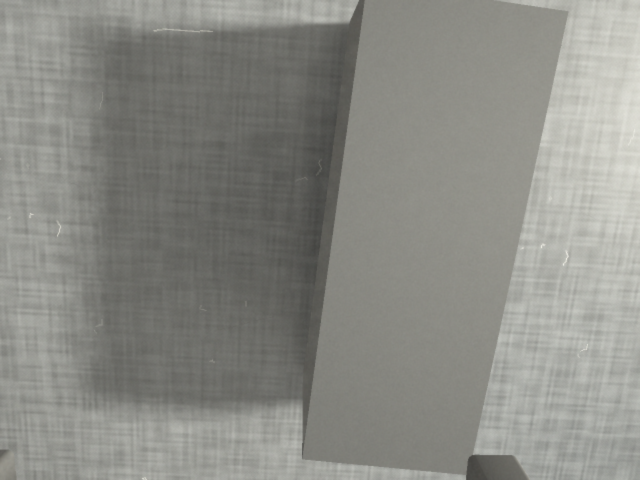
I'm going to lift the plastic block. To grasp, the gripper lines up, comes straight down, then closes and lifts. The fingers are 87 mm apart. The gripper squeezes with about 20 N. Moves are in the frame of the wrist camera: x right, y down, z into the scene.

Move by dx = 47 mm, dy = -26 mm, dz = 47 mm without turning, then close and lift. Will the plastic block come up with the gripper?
Yes

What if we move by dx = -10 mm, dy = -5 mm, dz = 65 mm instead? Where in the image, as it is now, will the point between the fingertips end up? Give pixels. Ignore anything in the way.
(241, 362)
